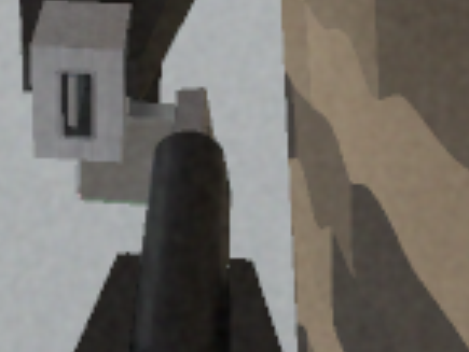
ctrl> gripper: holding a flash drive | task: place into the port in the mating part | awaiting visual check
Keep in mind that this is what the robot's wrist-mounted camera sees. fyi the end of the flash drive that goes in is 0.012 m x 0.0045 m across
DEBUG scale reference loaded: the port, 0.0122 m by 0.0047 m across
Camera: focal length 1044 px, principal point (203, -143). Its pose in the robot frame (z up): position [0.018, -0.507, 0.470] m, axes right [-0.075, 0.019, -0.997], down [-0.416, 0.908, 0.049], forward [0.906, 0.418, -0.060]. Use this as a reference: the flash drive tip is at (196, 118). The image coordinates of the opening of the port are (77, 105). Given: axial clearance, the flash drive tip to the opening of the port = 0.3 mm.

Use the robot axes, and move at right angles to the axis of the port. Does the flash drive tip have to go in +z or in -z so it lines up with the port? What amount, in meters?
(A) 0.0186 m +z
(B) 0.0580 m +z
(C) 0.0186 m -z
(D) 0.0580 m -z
A

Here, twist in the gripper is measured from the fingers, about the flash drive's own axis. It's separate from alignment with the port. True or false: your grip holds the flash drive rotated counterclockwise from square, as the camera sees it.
True

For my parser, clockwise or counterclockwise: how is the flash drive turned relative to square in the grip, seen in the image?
counterclockwise

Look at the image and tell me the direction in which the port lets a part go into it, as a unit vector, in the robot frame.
[0.99, 0.00, -0.10]

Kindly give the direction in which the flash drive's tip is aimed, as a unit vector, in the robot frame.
[0.99, -0.03, -0.12]

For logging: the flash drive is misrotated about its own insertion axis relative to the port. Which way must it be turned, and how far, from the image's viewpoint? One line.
clockwise 11 degrees

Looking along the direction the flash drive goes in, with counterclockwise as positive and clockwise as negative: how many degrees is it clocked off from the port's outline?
11°

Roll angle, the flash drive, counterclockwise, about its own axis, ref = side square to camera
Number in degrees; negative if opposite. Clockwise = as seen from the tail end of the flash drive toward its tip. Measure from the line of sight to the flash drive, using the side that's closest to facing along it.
12

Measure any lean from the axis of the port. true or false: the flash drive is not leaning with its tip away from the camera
true

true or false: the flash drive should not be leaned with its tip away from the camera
false

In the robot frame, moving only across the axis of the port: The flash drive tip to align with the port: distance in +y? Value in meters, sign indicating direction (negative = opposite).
-0.0021

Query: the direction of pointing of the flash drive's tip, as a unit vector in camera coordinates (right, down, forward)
[0.04, -0.44, 0.89]

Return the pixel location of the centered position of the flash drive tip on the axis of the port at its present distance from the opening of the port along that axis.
(76, 107)

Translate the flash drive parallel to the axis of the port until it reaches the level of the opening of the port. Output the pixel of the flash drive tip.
(196, 116)
